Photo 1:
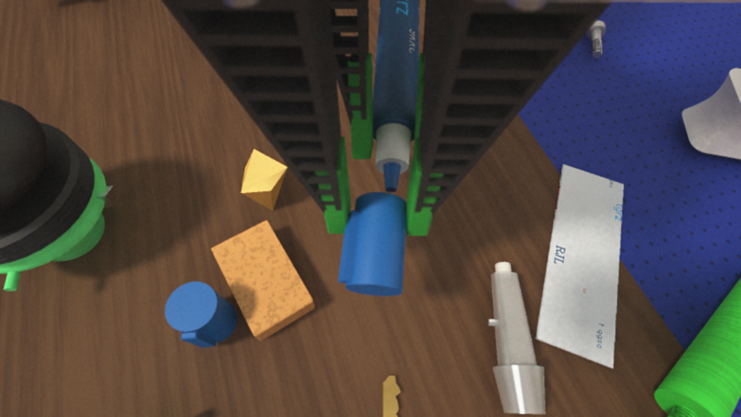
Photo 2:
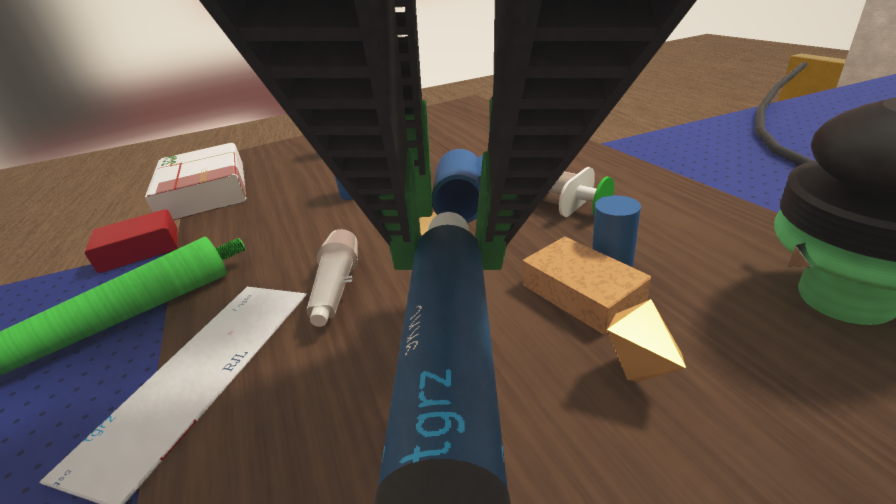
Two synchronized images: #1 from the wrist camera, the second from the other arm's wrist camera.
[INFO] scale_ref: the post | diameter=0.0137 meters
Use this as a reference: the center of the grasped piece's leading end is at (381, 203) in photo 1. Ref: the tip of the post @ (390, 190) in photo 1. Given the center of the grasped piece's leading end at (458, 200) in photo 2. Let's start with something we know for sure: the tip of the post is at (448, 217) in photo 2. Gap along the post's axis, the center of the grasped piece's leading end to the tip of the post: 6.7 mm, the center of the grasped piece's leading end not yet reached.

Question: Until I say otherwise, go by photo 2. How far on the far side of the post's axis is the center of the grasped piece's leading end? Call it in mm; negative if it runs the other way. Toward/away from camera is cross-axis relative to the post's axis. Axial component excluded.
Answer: -3

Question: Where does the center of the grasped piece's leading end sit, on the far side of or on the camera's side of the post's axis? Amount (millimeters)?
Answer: camera's side, 3 mm

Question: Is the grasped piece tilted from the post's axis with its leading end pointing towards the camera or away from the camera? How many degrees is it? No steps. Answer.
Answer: towards, 0.2°

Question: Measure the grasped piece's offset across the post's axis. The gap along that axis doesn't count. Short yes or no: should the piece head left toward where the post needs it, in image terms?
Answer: Yes

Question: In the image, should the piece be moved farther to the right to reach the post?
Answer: No

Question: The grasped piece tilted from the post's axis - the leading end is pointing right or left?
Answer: left

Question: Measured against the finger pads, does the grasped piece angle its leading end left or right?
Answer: left
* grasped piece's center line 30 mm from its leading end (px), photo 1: (373, 288)
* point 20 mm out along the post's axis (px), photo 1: (388, 242)
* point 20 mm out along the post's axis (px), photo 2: (449, 194)
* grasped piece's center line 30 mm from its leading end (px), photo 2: (459, 171)
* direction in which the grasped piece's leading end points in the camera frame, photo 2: [-0.04, 0.48, -0.88]
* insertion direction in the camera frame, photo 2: [-0.01, 0.48, -0.88]
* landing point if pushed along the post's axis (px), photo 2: (458, 208)
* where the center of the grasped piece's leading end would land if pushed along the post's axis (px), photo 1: (382, 185)

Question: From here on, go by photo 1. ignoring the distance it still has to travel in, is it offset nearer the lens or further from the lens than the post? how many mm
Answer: nearer the lens, 3 mm
